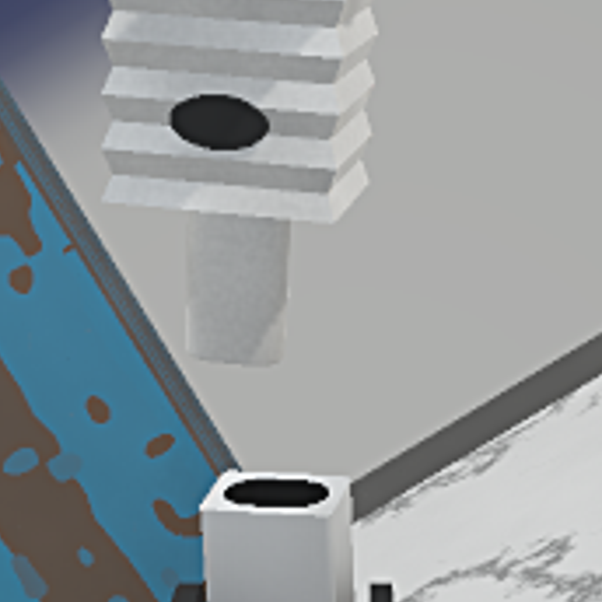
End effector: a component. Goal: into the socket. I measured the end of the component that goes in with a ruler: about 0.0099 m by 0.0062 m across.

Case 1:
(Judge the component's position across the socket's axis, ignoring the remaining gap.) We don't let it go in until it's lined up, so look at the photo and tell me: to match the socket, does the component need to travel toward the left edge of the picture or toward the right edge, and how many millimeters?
Toward the right edge, 3 mm
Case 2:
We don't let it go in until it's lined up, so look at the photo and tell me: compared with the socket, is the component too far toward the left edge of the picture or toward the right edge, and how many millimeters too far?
Toward the left edge, 3 mm
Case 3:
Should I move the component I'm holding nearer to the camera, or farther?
I should move it farther.
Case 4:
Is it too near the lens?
Yes
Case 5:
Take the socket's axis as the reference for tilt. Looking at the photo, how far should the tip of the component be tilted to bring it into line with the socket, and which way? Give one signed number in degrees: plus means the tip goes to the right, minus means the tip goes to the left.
5°
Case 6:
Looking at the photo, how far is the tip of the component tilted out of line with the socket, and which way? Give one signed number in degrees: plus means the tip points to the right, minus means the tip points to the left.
-5°
